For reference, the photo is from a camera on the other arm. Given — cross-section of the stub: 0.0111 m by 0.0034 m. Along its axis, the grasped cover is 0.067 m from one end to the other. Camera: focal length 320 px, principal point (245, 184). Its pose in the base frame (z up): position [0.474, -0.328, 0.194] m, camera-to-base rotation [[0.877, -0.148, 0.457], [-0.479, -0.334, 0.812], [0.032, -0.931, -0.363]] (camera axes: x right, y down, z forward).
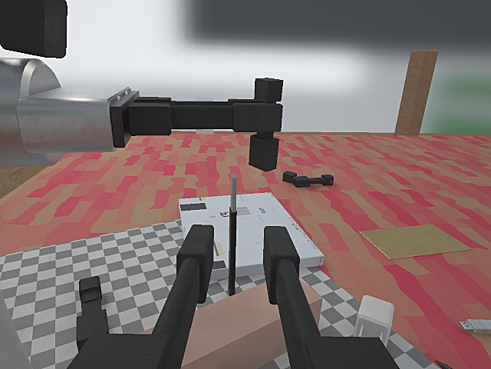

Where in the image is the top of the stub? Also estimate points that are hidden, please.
(233, 175)

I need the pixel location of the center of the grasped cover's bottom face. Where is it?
(262, 166)

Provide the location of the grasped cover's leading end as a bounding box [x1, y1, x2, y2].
[248, 161, 276, 172]

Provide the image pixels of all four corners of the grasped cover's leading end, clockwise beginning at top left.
(248, 164), (259, 161), (276, 168), (265, 172)

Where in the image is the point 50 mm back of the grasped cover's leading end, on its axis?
(267, 103)

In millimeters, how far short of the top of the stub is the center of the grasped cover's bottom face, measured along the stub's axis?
3.1 mm

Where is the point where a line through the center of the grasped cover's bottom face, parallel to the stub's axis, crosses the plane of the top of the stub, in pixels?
(262, 170)

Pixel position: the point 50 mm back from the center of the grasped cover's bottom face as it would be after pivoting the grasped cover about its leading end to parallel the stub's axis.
(265, 103)

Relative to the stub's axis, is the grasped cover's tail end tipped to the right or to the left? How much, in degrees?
Right, 1°

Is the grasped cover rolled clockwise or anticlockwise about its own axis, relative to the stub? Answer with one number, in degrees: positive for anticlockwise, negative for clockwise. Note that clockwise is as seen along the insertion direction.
32

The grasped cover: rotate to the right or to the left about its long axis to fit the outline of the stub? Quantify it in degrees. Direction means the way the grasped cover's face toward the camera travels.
Left, 32°

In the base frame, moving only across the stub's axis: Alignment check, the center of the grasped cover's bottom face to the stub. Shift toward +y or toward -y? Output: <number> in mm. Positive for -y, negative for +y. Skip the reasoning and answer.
1.6

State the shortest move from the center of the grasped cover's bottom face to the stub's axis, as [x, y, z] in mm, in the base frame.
[-26.4, -1.6, 0.0]

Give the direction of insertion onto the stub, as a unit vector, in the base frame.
[0.00, 0.00, -1.00]

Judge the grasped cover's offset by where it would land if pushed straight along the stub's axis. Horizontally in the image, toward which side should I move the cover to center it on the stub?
The left.

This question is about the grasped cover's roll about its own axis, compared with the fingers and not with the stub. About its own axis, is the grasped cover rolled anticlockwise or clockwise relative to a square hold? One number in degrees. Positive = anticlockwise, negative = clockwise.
32

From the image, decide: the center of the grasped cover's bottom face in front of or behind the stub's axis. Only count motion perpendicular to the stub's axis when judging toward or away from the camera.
Behind

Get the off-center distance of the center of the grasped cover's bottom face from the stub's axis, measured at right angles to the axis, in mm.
26.4 mm
